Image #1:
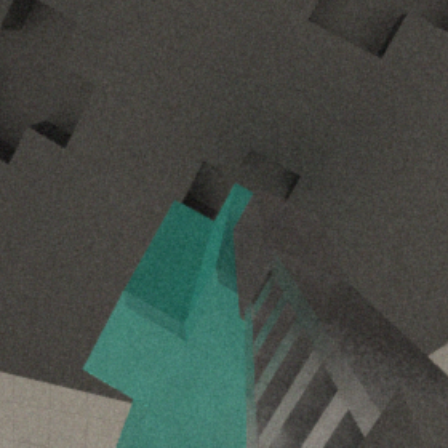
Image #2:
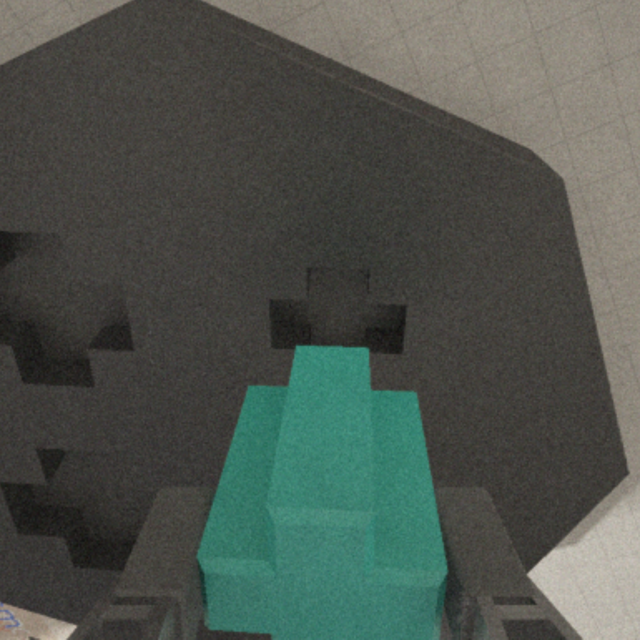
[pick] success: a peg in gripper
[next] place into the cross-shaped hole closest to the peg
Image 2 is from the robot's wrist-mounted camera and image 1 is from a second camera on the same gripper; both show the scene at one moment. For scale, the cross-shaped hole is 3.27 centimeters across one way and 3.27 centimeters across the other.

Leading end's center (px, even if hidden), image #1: [228, 261]

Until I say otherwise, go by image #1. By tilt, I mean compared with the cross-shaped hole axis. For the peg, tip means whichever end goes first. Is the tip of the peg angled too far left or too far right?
Too far left

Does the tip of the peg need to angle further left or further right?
Further right

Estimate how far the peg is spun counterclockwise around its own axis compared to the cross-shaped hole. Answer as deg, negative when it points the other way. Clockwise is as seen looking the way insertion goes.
1

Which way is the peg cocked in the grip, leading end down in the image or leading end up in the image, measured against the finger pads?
Down
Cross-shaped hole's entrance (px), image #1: [245, 215]
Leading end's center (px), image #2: [331, 412]
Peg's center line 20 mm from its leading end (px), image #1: [218, 318]
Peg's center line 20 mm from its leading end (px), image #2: [326, 497]
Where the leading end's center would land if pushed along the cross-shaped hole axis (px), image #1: [245, 215]
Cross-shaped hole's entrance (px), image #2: [336, 327]
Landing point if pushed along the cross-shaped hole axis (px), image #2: [337, 327]
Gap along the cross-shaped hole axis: 28.4 mm
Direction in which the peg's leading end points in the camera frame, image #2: [0.06, -0.36, 0.93]
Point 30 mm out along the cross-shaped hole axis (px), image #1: [227, 265]
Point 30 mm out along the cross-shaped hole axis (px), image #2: [331, 418]

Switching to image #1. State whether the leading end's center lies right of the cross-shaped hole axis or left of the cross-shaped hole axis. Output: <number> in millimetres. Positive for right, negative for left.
0.0
